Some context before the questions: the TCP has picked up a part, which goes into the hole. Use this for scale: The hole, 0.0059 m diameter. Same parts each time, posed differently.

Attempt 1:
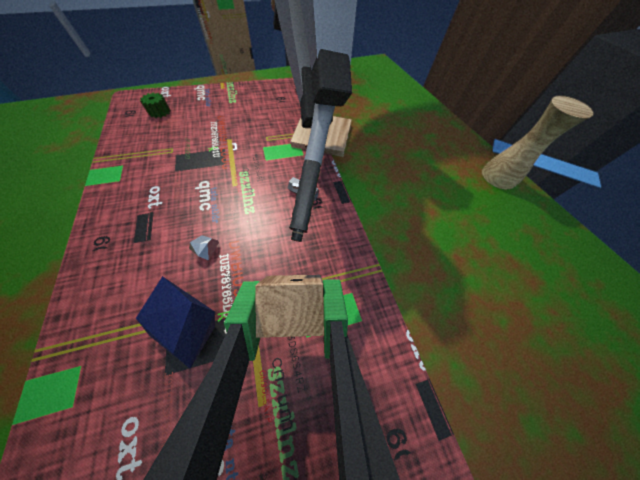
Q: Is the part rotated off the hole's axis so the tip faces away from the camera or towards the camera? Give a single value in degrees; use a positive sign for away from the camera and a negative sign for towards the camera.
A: -5

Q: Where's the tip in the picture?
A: (296, 240)

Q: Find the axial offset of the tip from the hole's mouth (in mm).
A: 18 mm

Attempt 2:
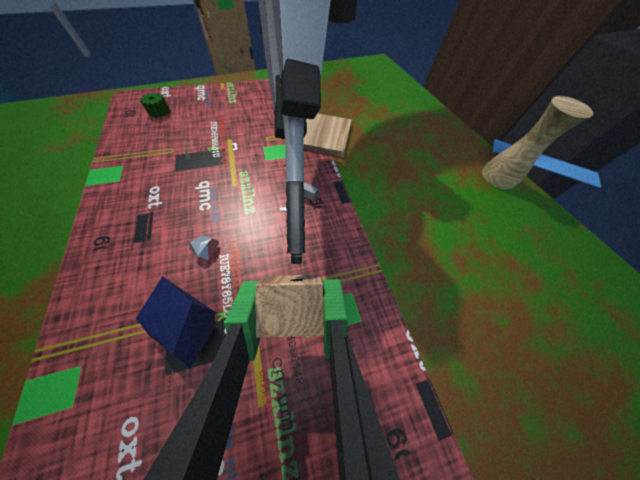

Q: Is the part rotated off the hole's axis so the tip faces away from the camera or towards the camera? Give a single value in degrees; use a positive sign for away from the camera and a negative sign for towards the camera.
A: 0

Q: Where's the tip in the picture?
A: (296, 263)

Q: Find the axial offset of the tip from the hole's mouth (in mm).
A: 8 mm

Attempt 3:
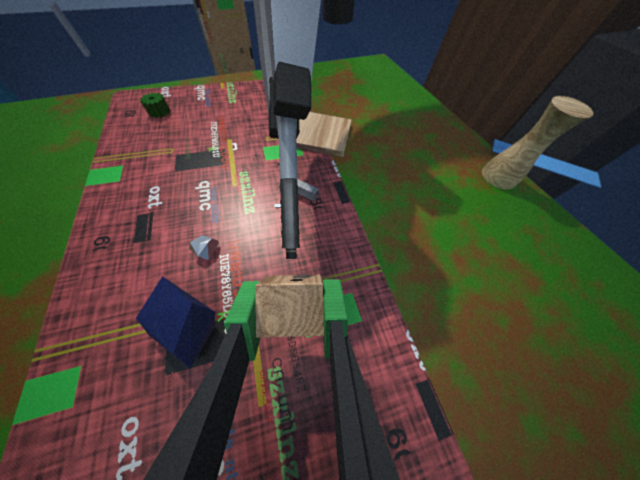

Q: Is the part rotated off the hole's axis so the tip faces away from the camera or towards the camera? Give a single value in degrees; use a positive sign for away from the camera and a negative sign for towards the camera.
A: -1

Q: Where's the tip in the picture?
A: (291, 258)

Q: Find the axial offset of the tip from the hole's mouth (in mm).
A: 10 mm

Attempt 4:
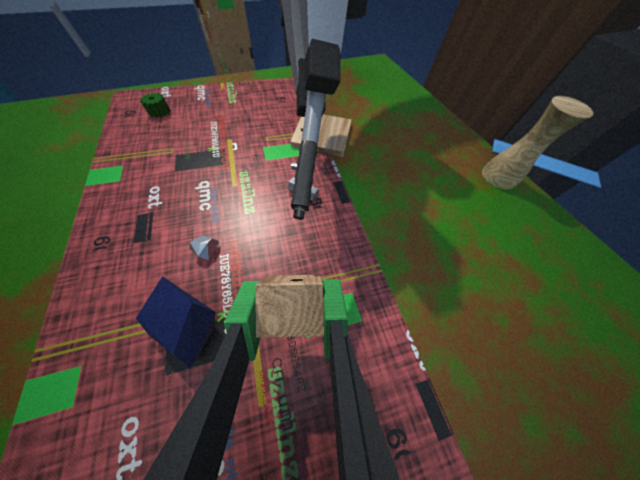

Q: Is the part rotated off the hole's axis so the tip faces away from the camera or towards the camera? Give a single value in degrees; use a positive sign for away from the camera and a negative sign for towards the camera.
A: -10

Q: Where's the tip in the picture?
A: (298, 218)

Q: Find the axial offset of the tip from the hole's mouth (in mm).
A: 29 mm

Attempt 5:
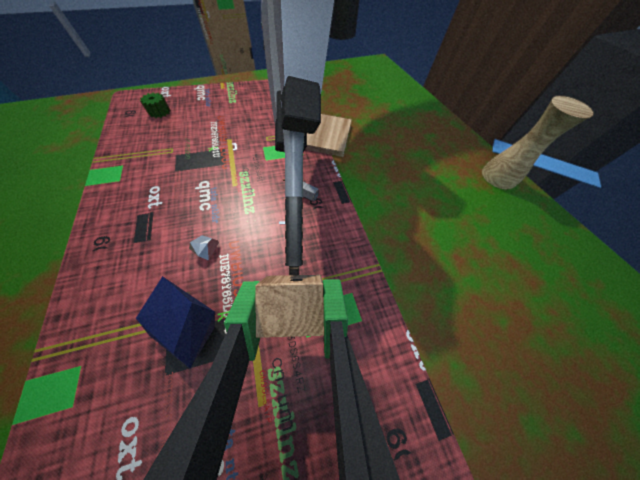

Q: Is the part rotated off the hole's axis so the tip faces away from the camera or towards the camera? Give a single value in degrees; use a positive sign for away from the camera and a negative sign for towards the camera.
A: 3

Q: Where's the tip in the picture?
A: (294, 274)

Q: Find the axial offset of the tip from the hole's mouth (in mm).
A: 2 mm

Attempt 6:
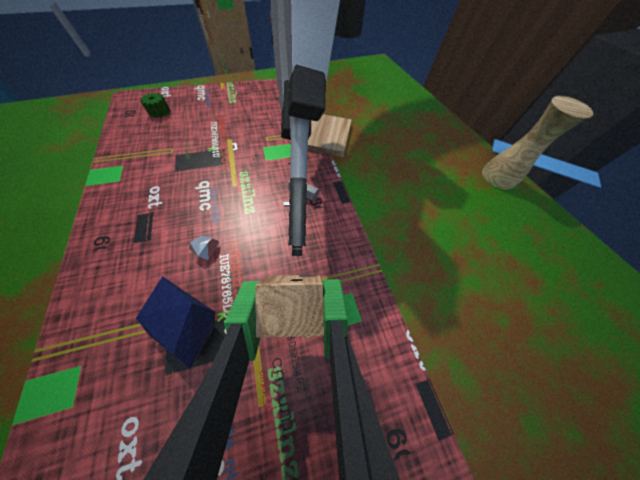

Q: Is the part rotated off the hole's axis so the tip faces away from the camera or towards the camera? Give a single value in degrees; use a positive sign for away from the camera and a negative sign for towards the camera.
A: -2

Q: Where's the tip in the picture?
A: (296, 256)

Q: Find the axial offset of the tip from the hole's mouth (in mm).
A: 11 mm

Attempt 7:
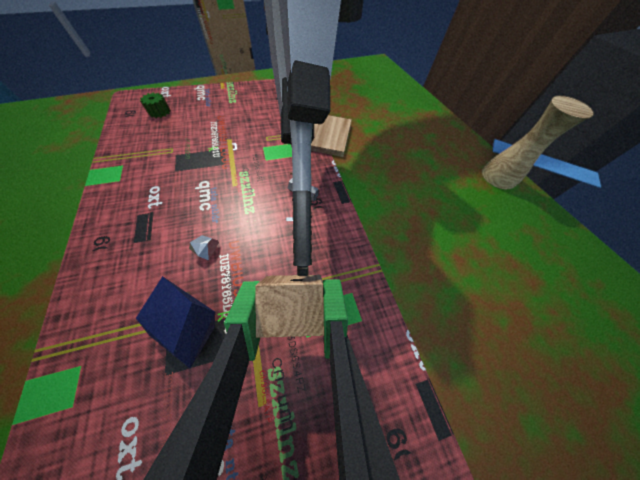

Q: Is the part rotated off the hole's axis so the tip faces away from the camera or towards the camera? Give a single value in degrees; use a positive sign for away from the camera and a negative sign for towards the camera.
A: 2

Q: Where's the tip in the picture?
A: (302, 275)

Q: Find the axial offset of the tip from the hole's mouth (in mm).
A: 3 mm
